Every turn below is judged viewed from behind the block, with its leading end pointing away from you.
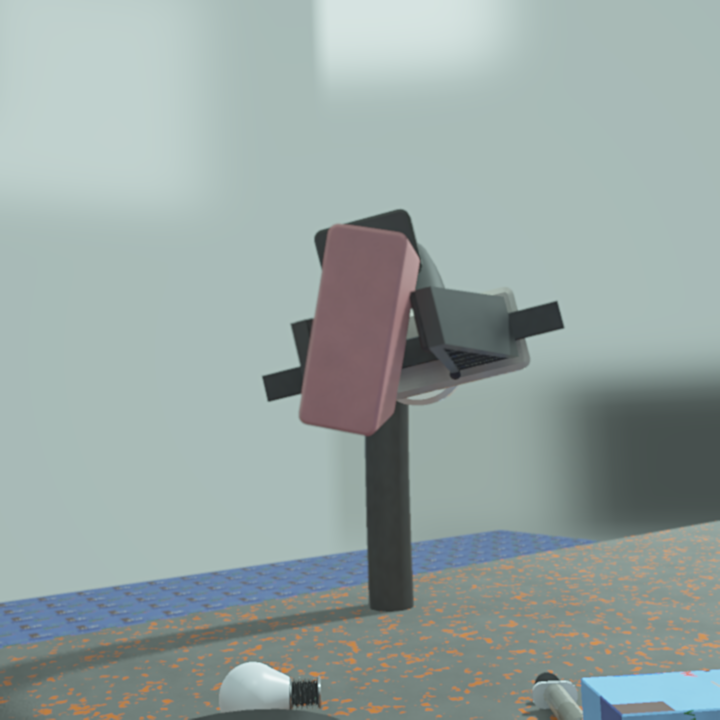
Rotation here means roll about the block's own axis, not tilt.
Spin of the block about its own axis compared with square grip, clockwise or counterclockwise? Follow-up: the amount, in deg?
counterclockwise, 23.9 deg
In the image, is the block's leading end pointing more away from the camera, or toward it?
toward
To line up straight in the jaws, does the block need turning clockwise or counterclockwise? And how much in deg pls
clockwise, 23.9 deg
